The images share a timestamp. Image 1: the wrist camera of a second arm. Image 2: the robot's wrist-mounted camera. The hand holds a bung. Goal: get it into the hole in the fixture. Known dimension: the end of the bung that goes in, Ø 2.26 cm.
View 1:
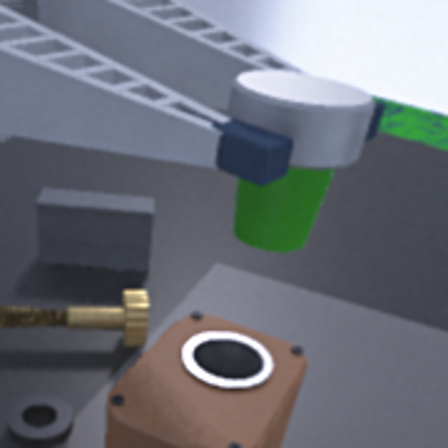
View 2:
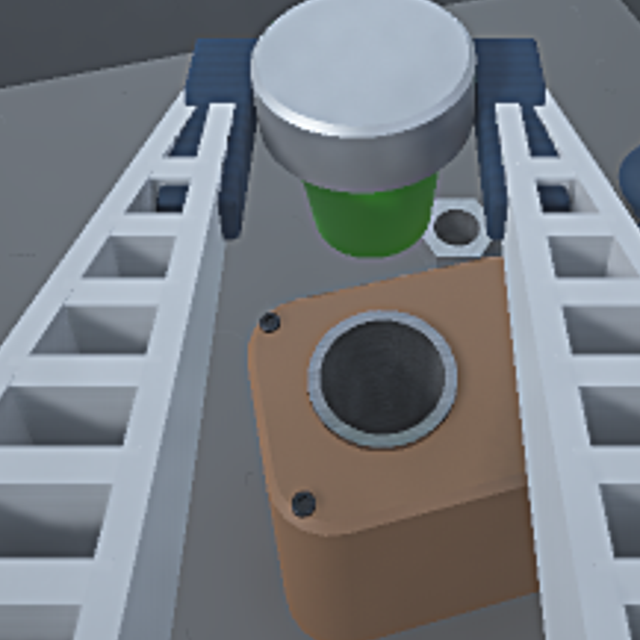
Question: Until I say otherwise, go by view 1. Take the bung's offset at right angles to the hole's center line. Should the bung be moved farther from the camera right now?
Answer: Yes

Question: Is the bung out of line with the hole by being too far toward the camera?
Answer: Yes

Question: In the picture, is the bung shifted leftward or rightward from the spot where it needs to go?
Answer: It's shifted rightward.

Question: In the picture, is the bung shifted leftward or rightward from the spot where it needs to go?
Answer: It's shifted rightward.

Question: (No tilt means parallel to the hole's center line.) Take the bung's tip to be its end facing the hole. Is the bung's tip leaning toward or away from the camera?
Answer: It's leaning toward the camera.
